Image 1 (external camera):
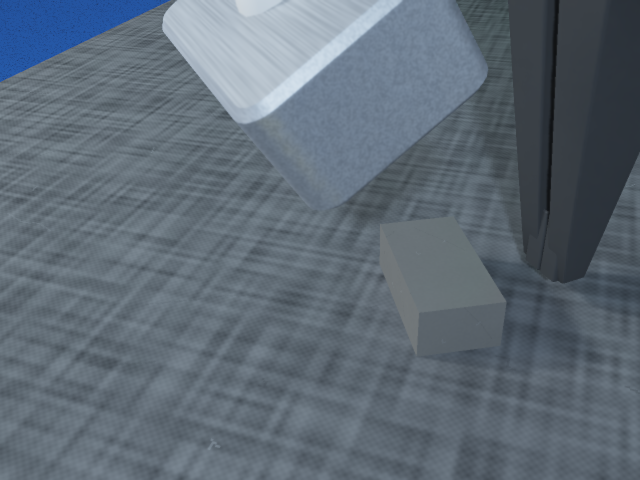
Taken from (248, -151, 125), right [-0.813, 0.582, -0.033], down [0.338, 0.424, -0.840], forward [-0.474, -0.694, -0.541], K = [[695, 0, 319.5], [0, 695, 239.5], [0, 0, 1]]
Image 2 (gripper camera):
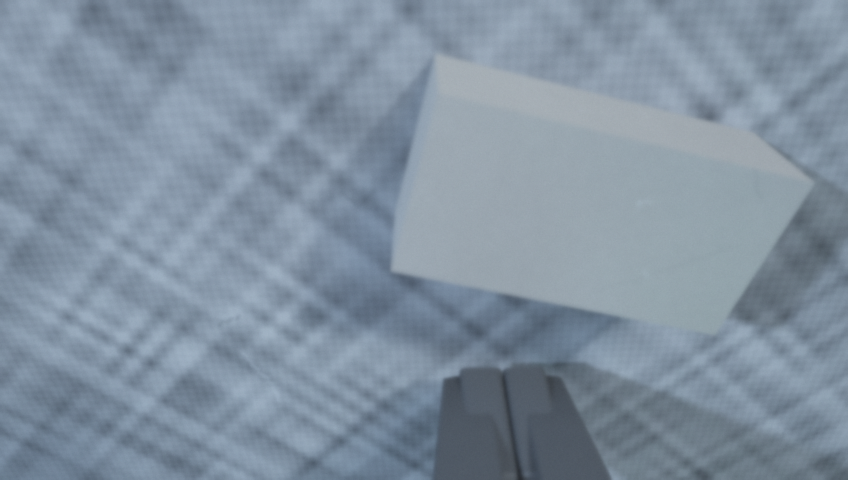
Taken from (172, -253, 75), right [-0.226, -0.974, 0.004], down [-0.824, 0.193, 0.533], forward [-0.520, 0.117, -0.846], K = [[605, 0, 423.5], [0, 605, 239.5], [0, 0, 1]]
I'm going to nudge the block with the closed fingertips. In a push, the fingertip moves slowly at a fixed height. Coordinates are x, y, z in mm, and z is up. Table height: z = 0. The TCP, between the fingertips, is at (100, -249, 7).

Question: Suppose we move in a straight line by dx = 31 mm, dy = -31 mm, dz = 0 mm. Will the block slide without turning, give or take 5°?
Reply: No.
